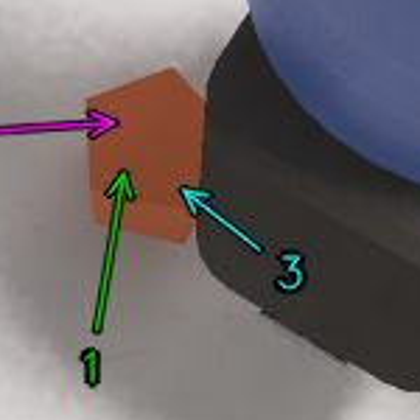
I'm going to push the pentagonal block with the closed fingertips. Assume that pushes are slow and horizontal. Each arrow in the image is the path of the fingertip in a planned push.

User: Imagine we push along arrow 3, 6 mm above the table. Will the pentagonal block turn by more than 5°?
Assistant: No.
